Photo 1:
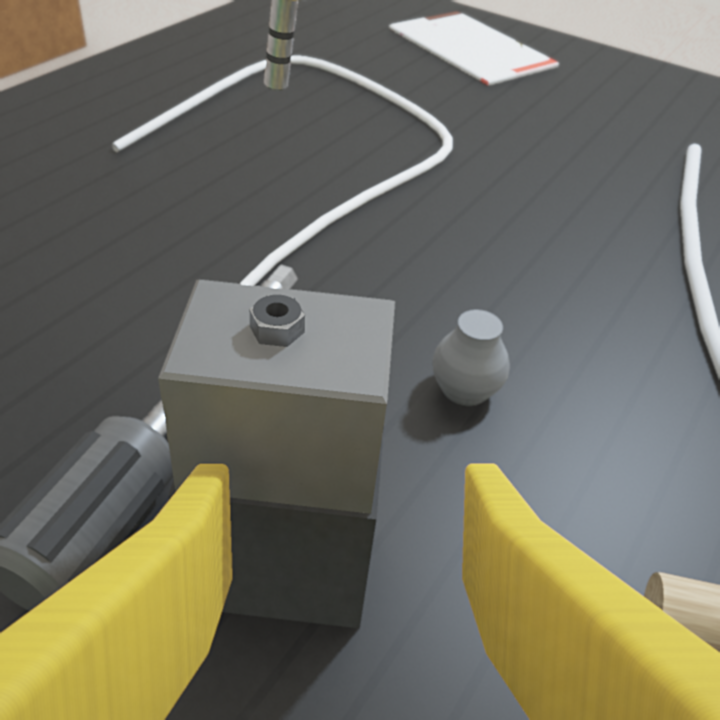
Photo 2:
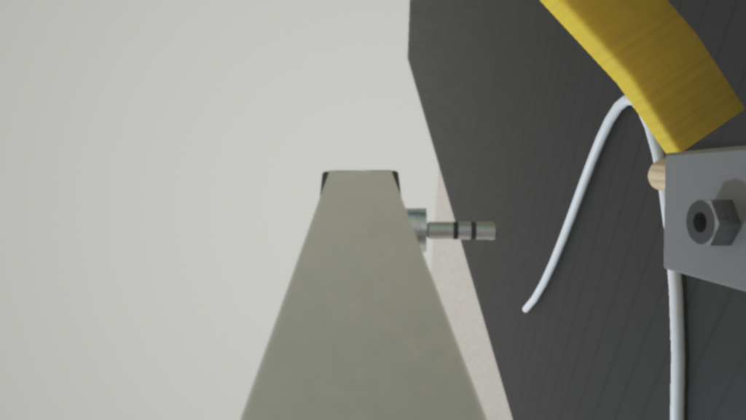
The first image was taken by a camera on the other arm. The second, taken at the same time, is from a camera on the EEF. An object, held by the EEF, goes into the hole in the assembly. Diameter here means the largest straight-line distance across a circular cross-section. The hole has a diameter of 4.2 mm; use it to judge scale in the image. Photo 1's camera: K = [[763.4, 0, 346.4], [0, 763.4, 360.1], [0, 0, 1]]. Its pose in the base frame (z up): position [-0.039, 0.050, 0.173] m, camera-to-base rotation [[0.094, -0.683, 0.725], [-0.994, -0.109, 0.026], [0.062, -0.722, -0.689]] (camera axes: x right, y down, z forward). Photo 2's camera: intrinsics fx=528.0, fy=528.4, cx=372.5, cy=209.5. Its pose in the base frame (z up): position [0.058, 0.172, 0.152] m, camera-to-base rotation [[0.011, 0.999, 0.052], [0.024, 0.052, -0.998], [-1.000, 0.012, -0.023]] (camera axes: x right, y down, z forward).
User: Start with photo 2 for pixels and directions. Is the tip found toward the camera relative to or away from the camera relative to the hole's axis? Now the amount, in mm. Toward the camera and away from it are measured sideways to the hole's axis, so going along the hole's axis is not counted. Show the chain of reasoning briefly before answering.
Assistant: Photo 2: tip at [496, 231], hole at [700, 222]
Photo 1: tip at [275, 86], hole at [277, 309]
Let g be the gap along the axis, d the offset away from photo 2's camera, and s the offset downward in photo 2
s ≈ 1.2 mm
In photo 2 it looks 34.5 mm out along the axis: 0.84 g + 0.55 d = 34.5
In photo 1 it looks -0.2 mm across the axis (right is positive): 1.0 d + 0.07 s = -0.2
Solving: g = 41.3 mm, d = -0.3 mm
Final answer: toward, 0.3 mm

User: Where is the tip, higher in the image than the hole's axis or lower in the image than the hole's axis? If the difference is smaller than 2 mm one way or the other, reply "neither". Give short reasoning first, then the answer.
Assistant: Tip at [496, 231], hole at [700, 222]
Gap along the axis ≈ 41.3 mm
Pushed straight in, it lands at [701, 228]
Its miss has a component of 6.2 px down in the image
Scale that way ≈ 4.97 px/mm
Offset = 6.2 / 4.97 = 1.2 mm
Final answer: neither

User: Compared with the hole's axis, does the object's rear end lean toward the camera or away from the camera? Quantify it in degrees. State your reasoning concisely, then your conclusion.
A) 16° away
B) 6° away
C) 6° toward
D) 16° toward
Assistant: If it were straight, the object would be seen about 76° from end-on
It's seen about 82° from end-on
Its rear end leans 82 - 76 = 6° away from the camera, so its tip points toward the camera
Final answer: B
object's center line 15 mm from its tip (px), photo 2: [421, 230]
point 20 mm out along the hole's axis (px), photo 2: [602, 223]
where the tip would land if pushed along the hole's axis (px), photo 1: [276, 305]
